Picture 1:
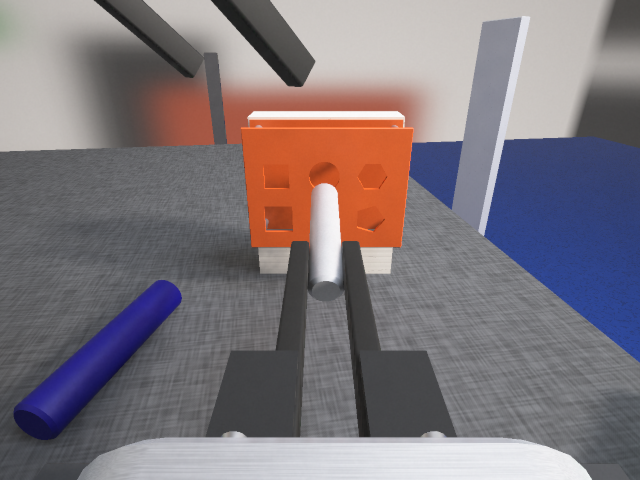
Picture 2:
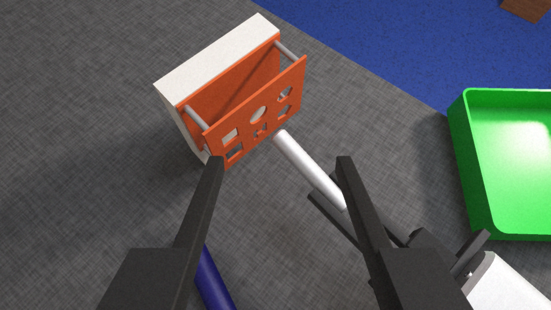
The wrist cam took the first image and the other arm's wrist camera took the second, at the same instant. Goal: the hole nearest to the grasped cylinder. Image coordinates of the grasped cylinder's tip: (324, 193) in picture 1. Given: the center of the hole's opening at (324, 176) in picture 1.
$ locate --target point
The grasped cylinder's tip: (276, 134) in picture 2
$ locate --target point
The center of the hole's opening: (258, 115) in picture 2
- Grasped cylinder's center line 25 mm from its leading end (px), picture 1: (324, 219)
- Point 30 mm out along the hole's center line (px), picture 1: (325, 194)
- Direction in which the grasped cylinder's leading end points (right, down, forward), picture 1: [0.00, -0.59, 0.80]
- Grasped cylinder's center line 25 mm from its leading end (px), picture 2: (298, 158)
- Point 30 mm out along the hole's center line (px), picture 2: (285, 140)
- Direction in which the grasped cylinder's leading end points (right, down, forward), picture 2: [-0.67, -0.73, 0.13]
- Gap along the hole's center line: 20.1 mm
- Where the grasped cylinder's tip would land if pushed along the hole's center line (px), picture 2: (258, 117)
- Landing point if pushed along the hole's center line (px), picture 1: (324, 182)
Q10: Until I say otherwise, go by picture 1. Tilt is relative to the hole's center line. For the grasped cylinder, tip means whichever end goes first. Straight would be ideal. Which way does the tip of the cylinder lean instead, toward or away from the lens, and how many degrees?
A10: Toward the lens, 10°
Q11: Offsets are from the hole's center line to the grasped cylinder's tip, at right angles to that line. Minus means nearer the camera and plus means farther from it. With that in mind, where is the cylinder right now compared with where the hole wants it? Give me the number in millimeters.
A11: +3.1 mm
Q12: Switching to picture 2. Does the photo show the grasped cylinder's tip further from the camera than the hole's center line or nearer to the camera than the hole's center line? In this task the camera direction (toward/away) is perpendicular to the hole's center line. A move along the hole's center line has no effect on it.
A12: Further
